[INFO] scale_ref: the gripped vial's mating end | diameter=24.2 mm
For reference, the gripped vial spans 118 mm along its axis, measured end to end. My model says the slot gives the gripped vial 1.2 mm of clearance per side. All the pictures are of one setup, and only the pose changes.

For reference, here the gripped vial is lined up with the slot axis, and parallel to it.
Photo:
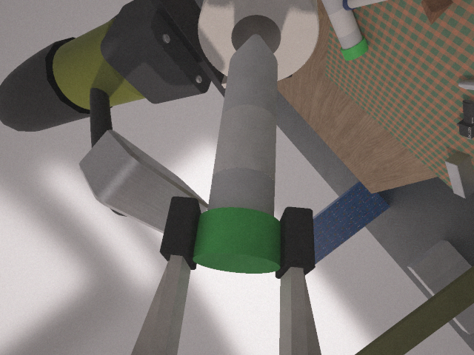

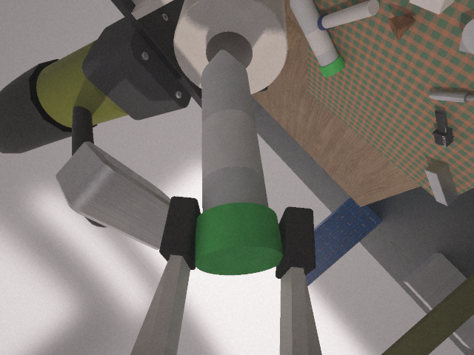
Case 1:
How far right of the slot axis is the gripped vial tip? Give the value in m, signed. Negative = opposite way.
-0.0036
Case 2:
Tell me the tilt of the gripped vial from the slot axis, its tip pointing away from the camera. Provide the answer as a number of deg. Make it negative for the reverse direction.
+2.3
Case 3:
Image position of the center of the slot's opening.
(229, 54)

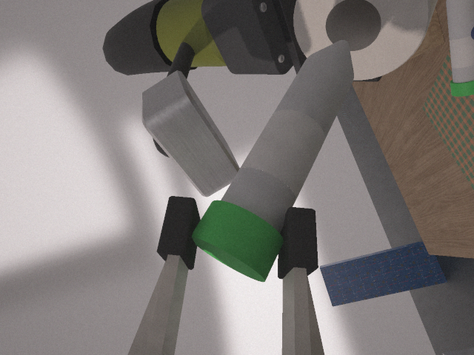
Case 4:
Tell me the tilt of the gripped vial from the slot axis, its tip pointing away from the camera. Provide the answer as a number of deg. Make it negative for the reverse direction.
-3.2
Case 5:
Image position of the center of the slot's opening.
(352, 26)

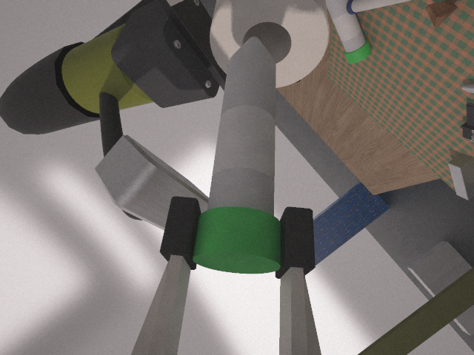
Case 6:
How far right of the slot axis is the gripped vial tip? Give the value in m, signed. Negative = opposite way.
-0.0070
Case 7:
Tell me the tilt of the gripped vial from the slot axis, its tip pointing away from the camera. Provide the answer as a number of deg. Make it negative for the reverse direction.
+0.6
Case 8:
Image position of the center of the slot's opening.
(266, 45)

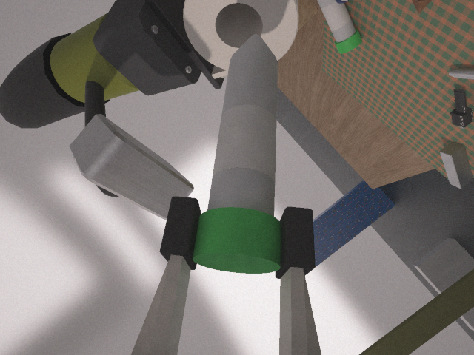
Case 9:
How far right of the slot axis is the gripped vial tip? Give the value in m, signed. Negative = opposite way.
+0.0100
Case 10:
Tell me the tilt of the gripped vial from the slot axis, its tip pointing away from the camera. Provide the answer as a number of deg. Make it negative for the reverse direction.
0.0
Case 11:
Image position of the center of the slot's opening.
(238, 27)

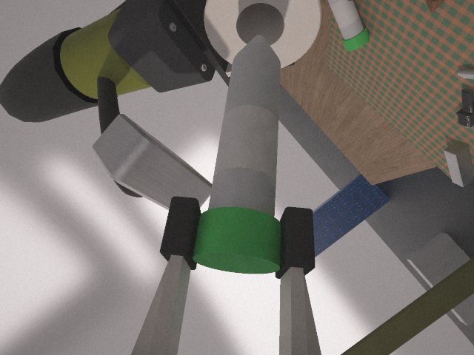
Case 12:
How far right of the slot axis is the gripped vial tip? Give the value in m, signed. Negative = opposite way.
+0.0001
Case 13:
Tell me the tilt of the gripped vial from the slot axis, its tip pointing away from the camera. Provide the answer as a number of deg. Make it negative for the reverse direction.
+1.4
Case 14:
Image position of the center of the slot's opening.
(260, 26)
